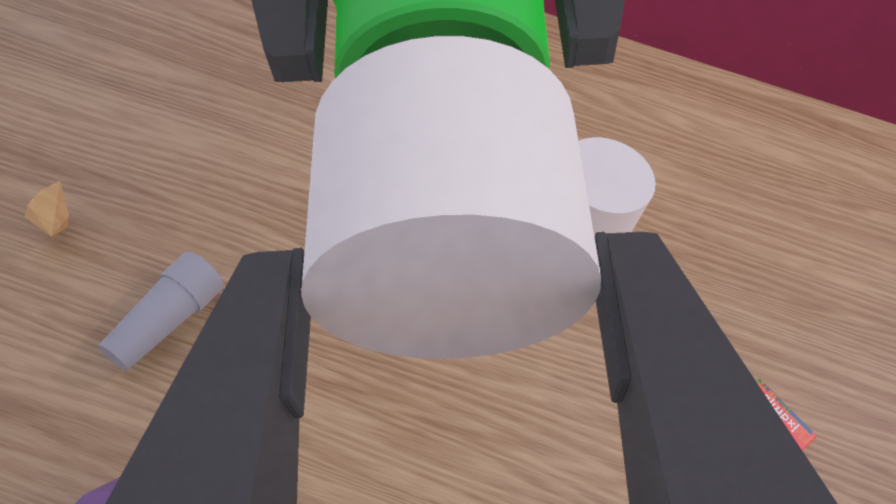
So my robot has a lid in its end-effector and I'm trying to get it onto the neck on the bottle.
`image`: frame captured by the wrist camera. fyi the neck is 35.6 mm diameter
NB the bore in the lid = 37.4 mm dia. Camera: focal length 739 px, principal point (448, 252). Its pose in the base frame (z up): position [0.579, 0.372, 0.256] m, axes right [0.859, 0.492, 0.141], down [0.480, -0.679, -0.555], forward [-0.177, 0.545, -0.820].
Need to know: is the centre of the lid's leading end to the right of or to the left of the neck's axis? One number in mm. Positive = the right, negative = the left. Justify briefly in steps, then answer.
Leading end at (444, 134), neck at (442, 82)
Gap along the axis ≈ 10.3 mm
Pushed straight on, it lands at (442, 82)
Its miss has a component of 0.3 px to the left
Scale that way ≈ 6.04 px/mm
Offset = 0.3 / 6.04 = 0.0 mm
So: 0.0

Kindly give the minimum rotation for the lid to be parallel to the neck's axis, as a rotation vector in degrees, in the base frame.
[6, 4, 1]

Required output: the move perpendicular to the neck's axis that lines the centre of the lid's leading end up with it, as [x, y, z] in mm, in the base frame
[0.0, 0.0, 0.0]

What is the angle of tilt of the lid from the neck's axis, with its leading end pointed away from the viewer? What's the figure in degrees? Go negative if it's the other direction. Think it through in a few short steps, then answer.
Leading end at (444, 134)
20 mm back along its center line: (449, 239)
If it were straight, that would be at (448, 247)
The difference has a component of 6.9 px toward the viewer
At about 2.96 px/mm, that's 6.9 / 2.96 = 2.3 mm
Its back end leans asin(2.3 / 20) = 7° that way, so its leading end points away from the viewer
So: +7

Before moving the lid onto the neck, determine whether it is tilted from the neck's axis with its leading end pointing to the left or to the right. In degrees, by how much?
0°
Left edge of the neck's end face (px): (339, 86)
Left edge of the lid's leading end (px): (316, 139)
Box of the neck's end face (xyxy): [338, 8, 546, 140]
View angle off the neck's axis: 52°
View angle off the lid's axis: 49°
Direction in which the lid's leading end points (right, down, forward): [-0.04, -0.85, 0.53]
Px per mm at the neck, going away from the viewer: 3.8
